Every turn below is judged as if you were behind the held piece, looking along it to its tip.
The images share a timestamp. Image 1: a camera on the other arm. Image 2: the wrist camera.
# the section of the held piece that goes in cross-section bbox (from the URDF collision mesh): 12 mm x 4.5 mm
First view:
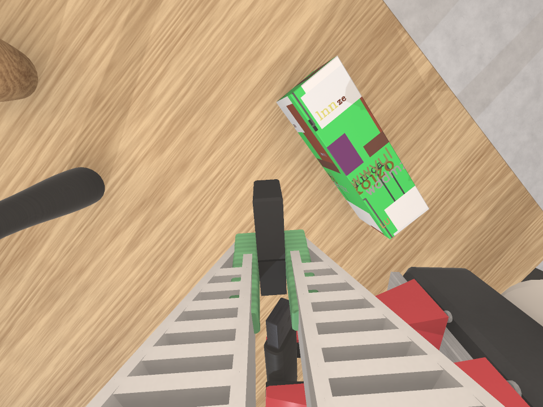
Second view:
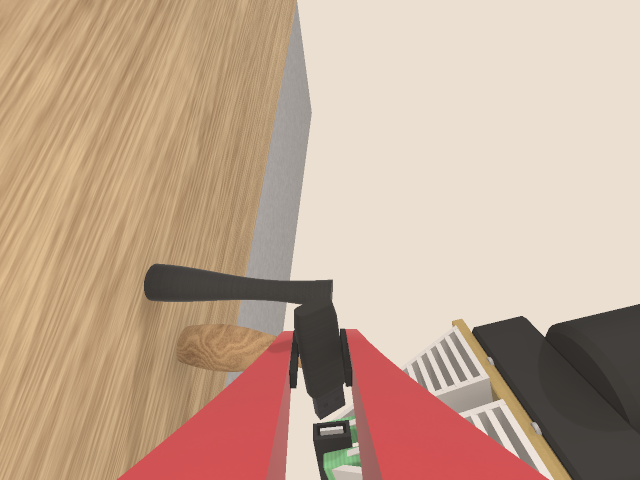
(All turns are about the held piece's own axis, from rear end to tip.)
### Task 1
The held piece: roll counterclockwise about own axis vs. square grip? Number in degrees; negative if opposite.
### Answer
29
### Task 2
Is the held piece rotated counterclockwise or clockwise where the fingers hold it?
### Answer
counterclockwise
